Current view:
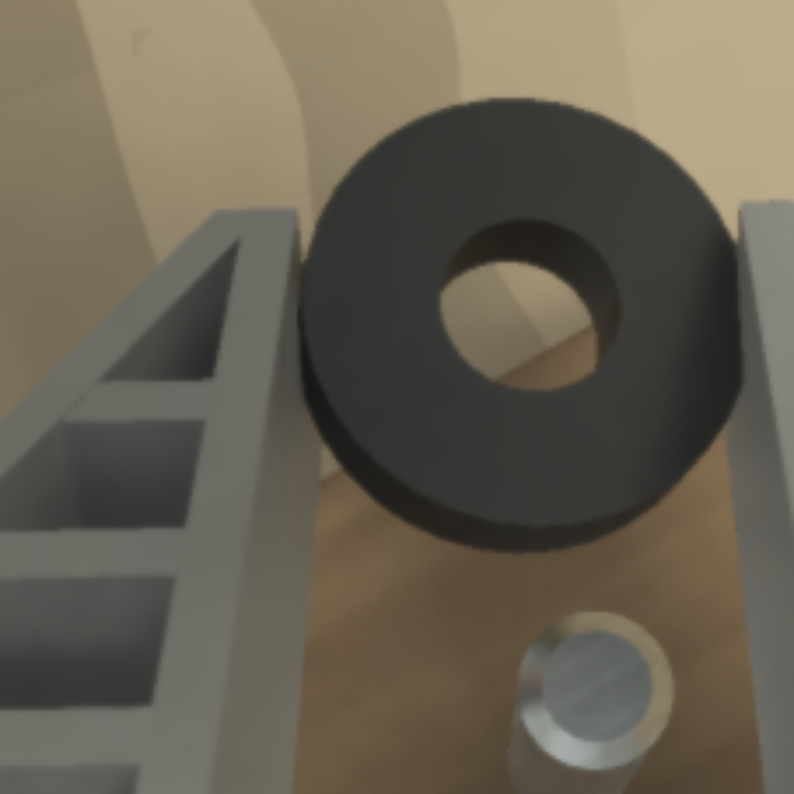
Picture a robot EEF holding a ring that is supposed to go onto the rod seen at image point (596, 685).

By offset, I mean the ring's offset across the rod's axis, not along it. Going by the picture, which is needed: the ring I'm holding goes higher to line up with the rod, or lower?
lower
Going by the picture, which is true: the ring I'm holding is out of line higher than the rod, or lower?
higher
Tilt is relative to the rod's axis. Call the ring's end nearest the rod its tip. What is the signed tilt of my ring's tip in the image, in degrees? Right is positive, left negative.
-8.6°
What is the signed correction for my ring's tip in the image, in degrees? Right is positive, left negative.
8.6°
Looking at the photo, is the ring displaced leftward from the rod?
Yes
